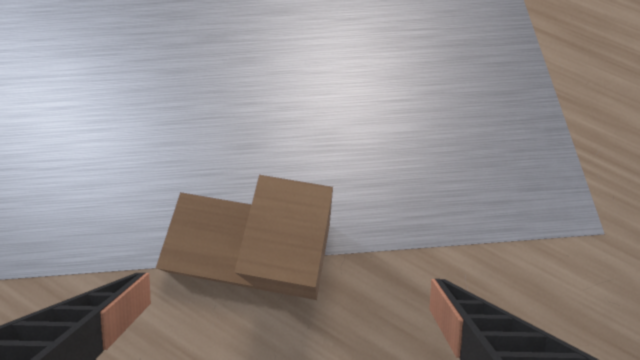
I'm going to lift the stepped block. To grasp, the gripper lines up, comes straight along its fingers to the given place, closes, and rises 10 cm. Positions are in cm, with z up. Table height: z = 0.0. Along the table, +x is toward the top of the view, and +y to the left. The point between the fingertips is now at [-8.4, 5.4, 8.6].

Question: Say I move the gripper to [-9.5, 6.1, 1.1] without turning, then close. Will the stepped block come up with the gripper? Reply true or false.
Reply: false

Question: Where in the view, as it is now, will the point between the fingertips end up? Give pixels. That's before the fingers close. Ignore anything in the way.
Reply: [284, 329]

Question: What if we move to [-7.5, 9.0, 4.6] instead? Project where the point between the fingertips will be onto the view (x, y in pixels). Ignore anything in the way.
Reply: [212, 279]

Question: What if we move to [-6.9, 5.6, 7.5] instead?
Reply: [285, 249]
